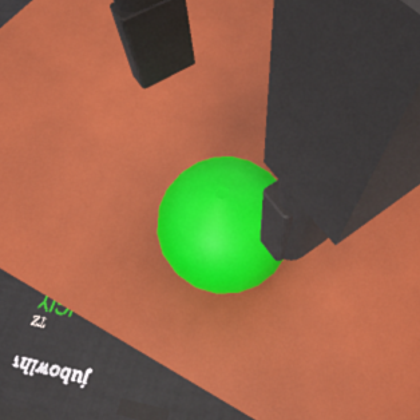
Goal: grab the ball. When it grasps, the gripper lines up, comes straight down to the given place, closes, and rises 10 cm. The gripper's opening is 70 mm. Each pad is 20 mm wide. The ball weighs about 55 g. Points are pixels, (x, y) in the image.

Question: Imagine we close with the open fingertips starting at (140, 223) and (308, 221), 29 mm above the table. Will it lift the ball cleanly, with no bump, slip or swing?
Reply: Yes.
